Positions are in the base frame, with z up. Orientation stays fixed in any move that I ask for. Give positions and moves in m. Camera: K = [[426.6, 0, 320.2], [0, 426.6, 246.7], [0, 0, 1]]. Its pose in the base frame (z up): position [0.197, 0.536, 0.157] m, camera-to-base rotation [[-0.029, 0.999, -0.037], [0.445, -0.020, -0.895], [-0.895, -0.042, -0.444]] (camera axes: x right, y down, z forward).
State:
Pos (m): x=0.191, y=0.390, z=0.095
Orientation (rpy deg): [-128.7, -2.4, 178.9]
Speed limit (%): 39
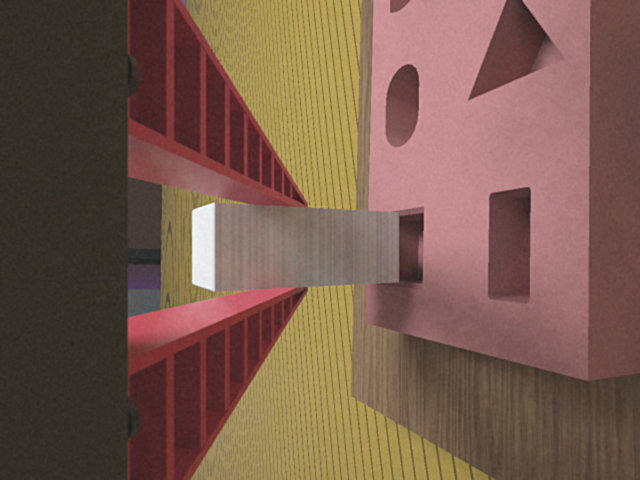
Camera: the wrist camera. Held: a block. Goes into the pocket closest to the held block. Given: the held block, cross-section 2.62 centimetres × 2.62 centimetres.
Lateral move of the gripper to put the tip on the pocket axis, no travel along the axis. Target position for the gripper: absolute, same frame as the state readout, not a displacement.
x=0.191, y=0.391, z=0.095
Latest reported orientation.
[-128.7, -2.4, 178.9]
